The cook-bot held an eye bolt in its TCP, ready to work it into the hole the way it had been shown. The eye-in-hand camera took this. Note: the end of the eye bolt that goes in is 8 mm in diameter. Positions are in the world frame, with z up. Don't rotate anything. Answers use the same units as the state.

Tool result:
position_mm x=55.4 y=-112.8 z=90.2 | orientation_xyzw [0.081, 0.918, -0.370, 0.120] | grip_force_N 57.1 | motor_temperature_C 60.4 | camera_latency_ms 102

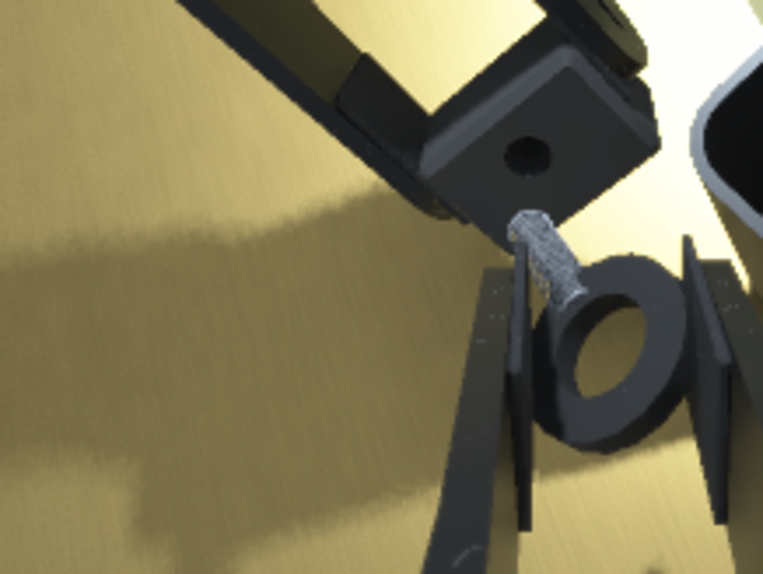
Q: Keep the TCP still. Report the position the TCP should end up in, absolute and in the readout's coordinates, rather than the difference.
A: x=55.4 y=-112.8 z=90.2
